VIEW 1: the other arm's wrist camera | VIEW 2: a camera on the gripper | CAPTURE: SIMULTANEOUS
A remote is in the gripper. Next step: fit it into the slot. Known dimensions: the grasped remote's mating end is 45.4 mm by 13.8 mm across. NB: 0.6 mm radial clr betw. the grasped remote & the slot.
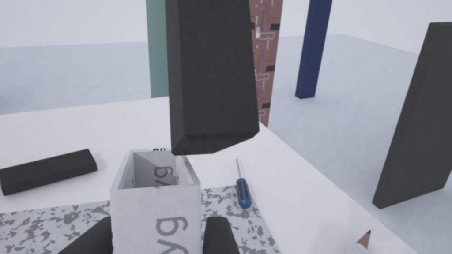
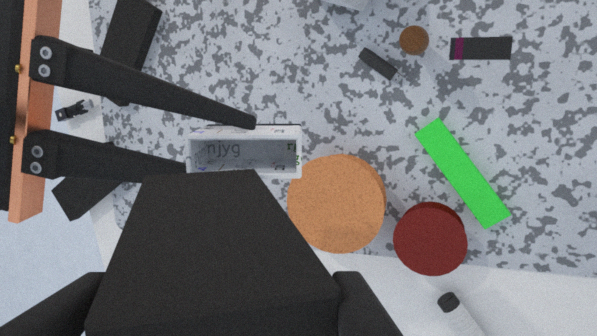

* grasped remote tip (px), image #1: [204, 149]
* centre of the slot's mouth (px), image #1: [155, 162]
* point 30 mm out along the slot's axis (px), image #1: [151, 59]
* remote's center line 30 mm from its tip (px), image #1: [197, 34]
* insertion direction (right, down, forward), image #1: [0.01, 0.99, 0.11]
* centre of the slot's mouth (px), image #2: [243, 157]
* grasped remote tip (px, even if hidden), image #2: [201, 187]
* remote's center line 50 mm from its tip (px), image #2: [207, 226]
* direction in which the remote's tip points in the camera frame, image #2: [-0.25, -0.20, 0.95]
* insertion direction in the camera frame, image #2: [0.01, -0.21, 0.98]
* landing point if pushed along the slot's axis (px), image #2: [205, 183]
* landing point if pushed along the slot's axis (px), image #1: [204, 175]
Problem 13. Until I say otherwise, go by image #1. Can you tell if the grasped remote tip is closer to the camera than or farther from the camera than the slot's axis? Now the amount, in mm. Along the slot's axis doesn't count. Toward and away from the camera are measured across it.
closer, 17 mm
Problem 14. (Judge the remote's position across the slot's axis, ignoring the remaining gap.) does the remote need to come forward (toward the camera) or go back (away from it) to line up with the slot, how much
back, 17 mm
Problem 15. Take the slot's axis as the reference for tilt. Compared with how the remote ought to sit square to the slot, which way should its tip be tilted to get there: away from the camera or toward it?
Away from the camera
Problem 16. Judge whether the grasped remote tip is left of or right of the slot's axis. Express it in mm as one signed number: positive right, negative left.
+13
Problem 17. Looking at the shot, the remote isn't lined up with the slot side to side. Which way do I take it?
Left
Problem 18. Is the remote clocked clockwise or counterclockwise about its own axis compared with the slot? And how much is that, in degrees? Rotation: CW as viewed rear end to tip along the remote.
0 degrees
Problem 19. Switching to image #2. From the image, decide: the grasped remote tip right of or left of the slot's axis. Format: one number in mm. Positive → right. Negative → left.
-17
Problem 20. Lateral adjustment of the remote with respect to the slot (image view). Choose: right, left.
Right
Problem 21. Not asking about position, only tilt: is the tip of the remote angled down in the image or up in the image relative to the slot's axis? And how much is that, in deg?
0 degrees
